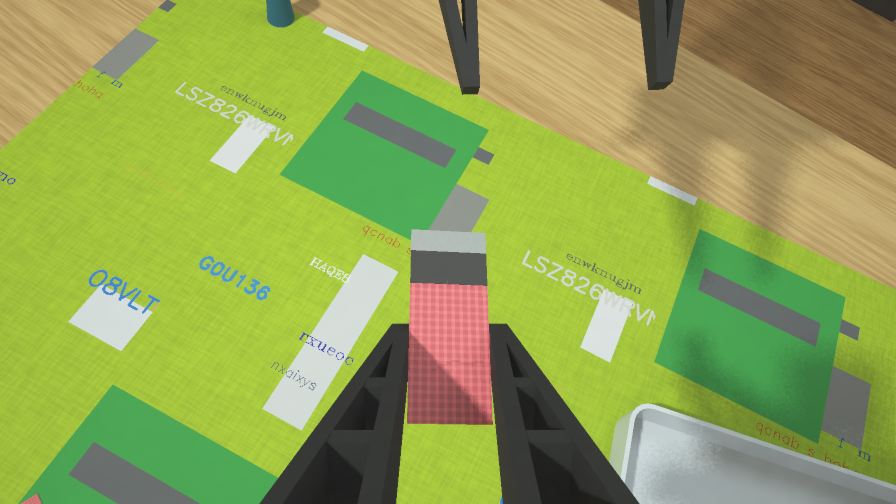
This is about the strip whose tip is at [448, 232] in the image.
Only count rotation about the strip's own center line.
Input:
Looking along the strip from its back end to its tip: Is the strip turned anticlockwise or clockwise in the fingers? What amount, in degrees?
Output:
7 deg clockwise
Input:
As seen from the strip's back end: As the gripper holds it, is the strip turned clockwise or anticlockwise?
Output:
Clockwise
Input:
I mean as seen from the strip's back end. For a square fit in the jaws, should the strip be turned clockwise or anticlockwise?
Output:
Anticlockwise
